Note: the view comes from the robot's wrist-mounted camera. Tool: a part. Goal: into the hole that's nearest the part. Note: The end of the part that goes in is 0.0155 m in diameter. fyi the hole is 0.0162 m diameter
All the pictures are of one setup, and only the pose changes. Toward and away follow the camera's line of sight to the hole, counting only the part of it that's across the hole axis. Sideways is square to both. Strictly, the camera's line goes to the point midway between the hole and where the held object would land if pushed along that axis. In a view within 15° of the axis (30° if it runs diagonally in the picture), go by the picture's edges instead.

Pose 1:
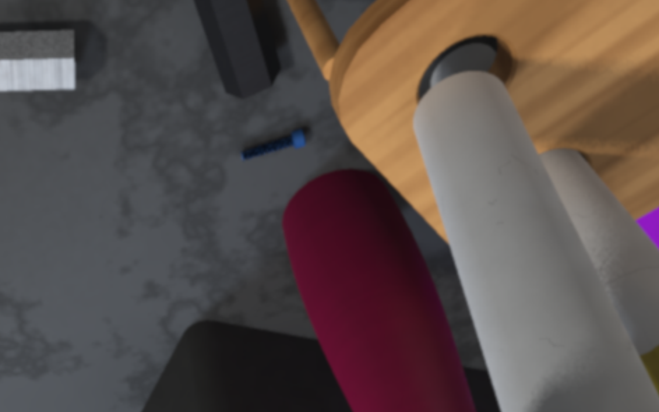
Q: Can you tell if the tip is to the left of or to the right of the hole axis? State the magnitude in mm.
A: Left, 3.5 mm
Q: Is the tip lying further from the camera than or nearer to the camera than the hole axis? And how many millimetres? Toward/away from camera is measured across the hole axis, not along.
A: Further, 0.7 mm
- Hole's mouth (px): [465, 80]
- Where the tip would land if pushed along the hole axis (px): [449, 96]

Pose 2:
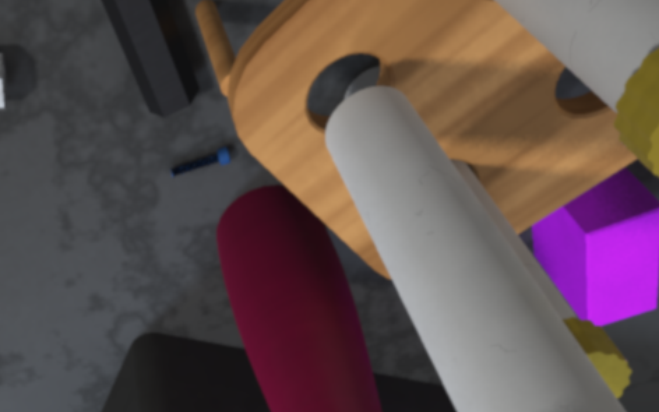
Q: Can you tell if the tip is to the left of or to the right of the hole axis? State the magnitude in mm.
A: 0.0 mm
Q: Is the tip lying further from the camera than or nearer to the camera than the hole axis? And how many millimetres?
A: 0.0 mm
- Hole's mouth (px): [349, 95]
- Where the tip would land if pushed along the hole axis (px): [349, 95]

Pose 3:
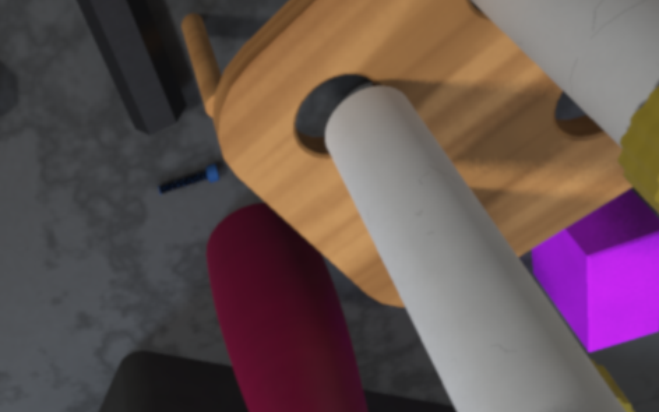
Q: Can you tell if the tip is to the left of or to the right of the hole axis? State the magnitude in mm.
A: Right, 3.3 mm
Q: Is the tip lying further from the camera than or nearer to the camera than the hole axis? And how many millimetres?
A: Further, 3.1 mm
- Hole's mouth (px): [339, 117]
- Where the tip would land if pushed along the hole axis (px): [363, 118]

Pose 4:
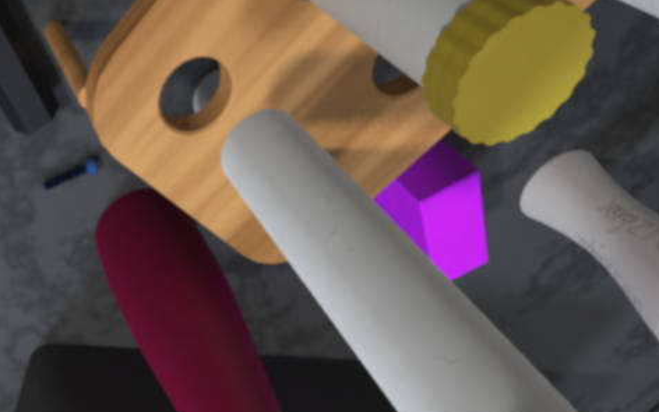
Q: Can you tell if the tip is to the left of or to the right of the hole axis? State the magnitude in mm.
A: Right, 3.2 mm
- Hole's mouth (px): [196, 96]
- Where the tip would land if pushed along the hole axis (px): [213, 91]

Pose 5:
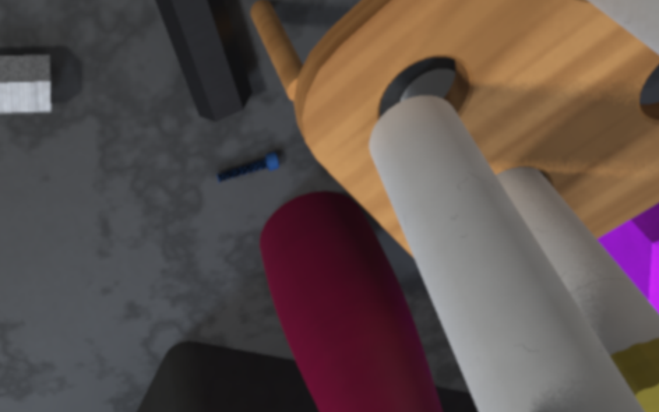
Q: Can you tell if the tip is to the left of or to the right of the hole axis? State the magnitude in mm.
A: Left, 4.8 mm
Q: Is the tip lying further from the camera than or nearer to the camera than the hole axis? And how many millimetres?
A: Further, 0.8 mm
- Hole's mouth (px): [425, 100]
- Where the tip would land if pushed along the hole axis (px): [403, 120]

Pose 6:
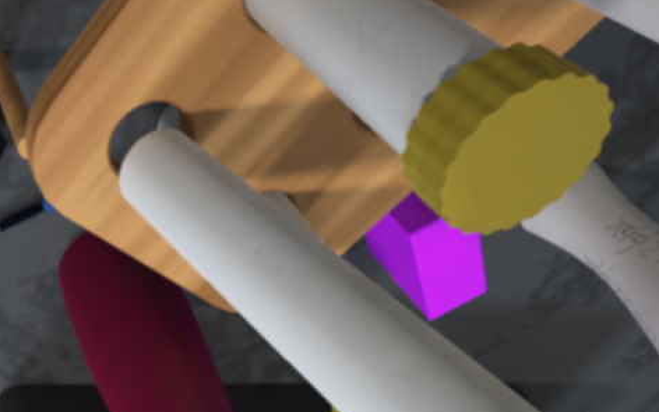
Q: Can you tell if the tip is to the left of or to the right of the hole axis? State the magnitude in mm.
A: Left, 1.8 mm
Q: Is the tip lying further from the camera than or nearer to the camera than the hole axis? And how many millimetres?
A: Further, 1.3 mm
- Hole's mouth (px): [151, 144]
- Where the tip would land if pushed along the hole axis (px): [146, 155]

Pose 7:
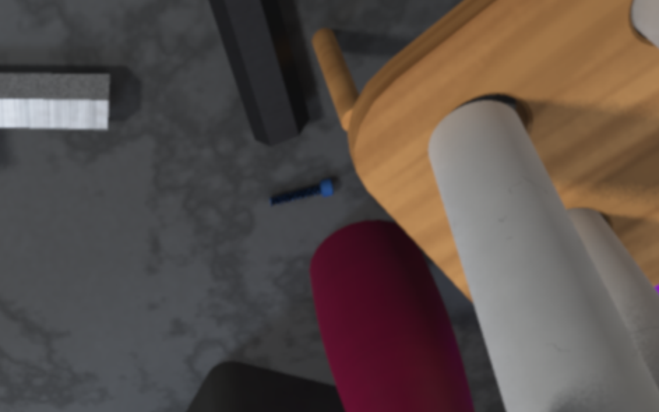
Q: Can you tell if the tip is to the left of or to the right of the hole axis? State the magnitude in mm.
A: Left, 1.3 mm
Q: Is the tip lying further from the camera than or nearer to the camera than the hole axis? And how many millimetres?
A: Nearer, 1.3 mm
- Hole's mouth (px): [481, 136]
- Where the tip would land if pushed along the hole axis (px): [471, 136]

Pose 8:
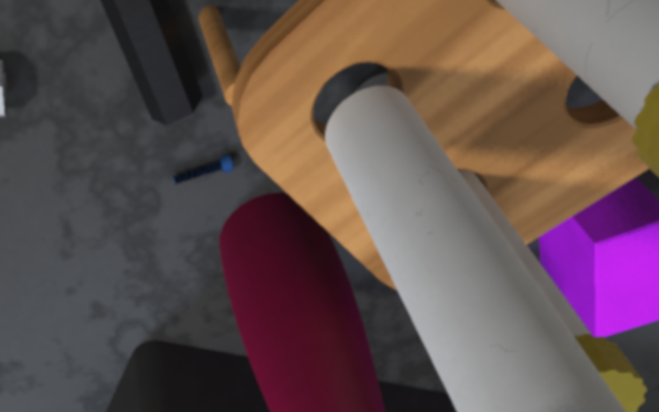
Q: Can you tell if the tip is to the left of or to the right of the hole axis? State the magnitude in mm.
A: Left, 0.1 mm
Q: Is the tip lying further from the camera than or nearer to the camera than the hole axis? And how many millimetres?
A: Nearer, 0.2 mm
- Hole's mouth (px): [356, 105]
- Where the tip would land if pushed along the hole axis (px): [355, 104]
